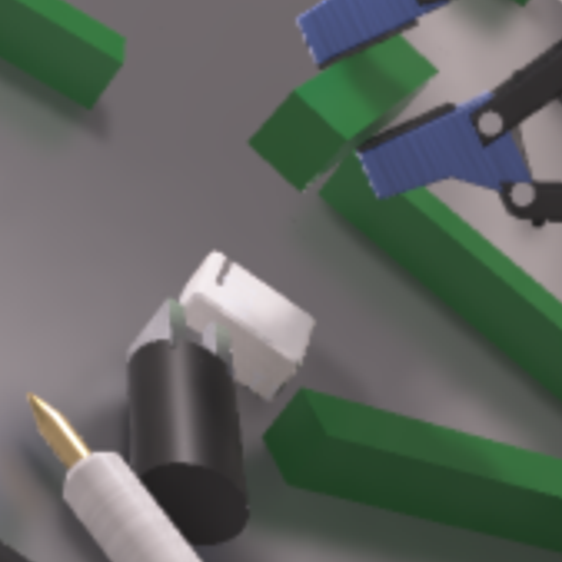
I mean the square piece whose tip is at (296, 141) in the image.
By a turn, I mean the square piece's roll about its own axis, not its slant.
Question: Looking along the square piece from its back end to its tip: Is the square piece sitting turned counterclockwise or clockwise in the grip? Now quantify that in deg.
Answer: clockwise, 23 deg

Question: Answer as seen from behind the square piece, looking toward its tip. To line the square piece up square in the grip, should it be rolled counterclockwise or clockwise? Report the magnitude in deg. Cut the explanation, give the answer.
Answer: counterclockwise, 23 deg

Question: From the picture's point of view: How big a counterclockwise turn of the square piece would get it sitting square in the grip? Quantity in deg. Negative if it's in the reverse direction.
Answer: -23
